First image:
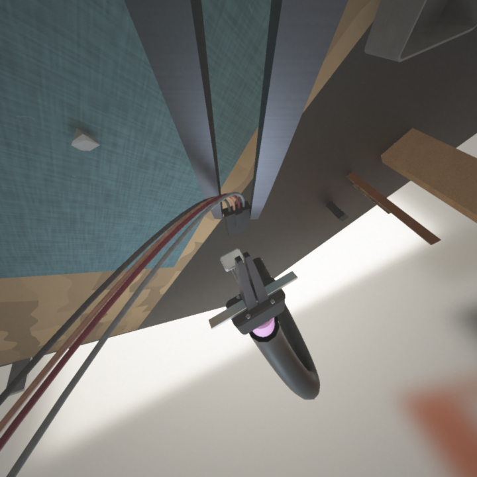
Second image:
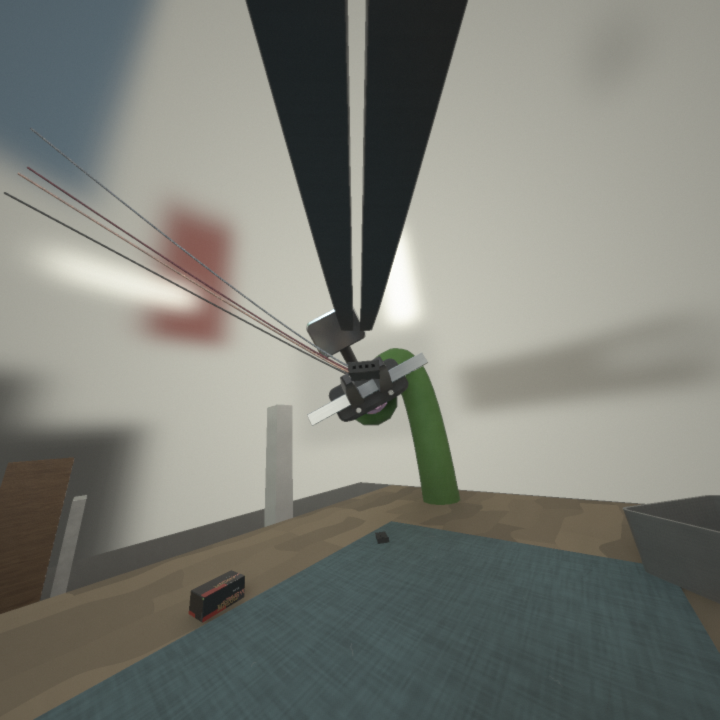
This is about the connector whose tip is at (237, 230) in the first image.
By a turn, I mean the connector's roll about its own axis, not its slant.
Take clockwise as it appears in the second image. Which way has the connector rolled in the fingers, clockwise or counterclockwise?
clockwise
